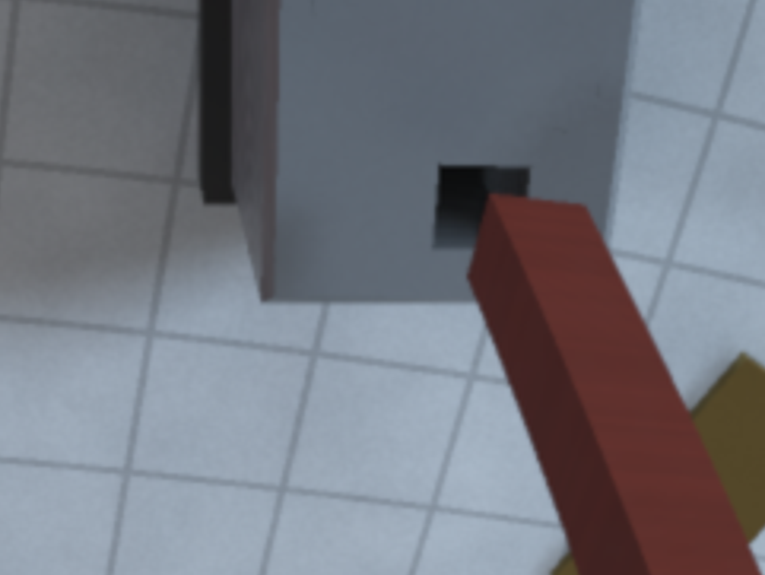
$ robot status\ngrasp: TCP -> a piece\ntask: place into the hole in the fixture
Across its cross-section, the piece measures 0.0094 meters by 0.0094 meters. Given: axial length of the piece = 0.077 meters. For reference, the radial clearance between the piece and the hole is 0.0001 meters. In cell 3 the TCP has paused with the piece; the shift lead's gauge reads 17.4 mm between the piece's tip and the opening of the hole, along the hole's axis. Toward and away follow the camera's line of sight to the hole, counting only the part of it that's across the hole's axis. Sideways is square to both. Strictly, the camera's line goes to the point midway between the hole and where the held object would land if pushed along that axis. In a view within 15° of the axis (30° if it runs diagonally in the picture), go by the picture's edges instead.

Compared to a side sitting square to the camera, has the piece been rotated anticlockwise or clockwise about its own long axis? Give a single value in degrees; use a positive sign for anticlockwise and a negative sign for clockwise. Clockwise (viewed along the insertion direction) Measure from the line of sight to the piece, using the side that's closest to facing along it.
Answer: -35

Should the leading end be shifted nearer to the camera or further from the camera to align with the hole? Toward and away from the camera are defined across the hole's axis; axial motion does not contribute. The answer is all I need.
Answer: Further

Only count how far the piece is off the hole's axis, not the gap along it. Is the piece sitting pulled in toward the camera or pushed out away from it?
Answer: Pulled in toward the camera, 4.0 mm.

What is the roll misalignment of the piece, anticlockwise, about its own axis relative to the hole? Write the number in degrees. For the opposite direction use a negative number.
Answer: -6

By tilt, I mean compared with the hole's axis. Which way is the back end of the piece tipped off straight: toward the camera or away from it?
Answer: The back end is tipped away from the camera.

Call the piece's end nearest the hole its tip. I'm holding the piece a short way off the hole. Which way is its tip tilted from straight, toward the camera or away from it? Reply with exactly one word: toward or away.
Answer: toward

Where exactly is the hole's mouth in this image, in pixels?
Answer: [481, 208]

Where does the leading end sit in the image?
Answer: [524, 238]

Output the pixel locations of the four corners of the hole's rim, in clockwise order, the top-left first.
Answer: [438, 164], [531, 167], [521, 250], [432, 248]

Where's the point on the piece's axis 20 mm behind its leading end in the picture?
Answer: [584, 371]

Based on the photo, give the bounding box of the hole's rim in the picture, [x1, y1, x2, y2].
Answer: [432, 164, 531, 250]

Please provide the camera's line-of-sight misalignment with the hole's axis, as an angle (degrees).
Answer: 27

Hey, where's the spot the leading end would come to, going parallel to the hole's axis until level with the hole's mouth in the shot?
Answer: [483, 167]
